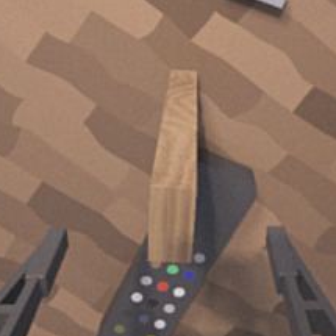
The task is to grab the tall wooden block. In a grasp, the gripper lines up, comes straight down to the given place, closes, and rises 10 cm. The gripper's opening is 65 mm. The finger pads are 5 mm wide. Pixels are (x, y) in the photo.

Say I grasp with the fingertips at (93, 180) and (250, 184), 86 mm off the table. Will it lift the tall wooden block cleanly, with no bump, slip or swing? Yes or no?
Yes
